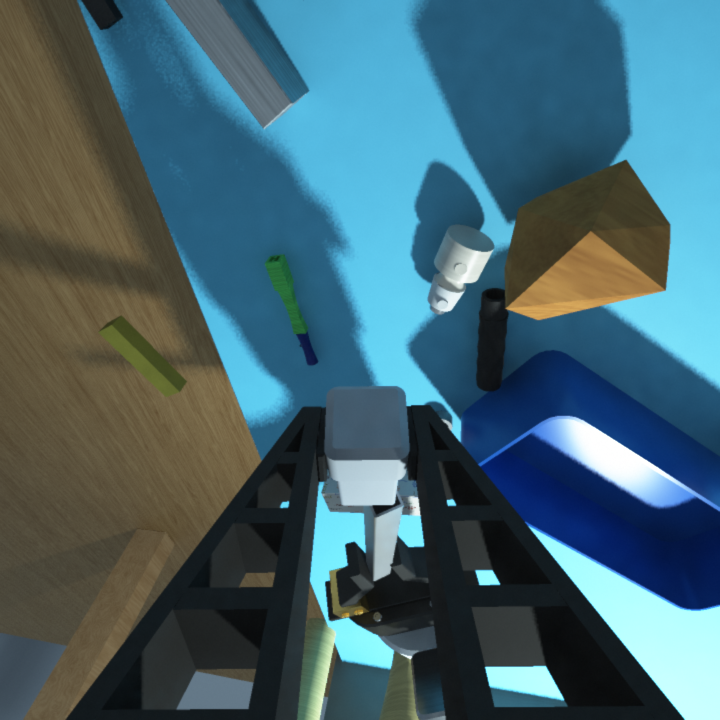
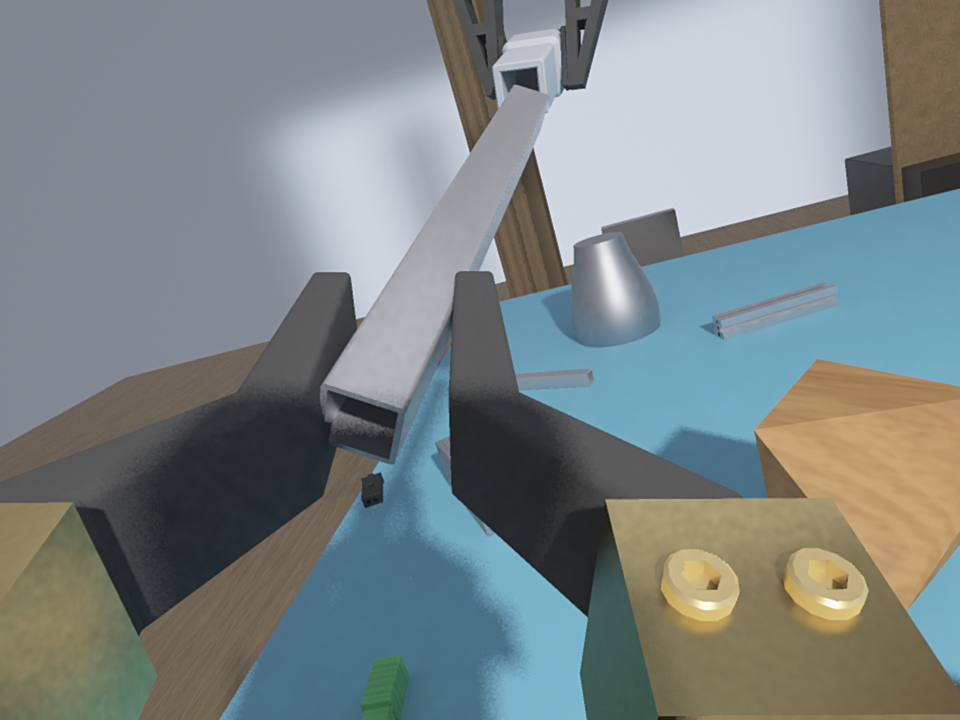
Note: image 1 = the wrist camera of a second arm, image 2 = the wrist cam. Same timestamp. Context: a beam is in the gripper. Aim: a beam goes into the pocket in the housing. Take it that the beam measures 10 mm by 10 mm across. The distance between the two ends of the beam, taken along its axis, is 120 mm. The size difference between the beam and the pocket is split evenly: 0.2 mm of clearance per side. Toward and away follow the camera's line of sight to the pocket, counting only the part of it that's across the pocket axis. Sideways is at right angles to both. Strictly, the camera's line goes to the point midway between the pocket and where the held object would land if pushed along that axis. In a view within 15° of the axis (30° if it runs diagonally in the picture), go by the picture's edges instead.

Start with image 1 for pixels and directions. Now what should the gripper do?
Turn the beam 23° counterclockwise, as seen from its back end. Shift the beam 5 mm left and 1 mm closer to the camera. Then slide it straight in.

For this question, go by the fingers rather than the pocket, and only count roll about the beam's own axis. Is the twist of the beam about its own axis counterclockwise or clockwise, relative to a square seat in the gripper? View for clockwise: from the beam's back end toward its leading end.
Clockwise
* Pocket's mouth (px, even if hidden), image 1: [367, 479]
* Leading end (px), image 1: [382, 496]
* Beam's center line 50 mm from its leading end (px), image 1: [380, 535]
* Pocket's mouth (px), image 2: [520, 89]
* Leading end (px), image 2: [526, 109]
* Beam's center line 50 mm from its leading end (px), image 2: [486, 185]
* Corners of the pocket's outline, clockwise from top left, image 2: [500, 72], [536, 67], [540, 106], [505, 110]
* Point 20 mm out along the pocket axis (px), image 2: [507, 110]
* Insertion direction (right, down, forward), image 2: [0.23, -0.60, 0.77]
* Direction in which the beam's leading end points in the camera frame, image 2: [0.22, -0.61, 0.76]
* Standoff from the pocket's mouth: 18 mm
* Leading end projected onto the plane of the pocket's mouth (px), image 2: [537, 90]
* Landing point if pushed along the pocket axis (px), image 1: [384, 476]
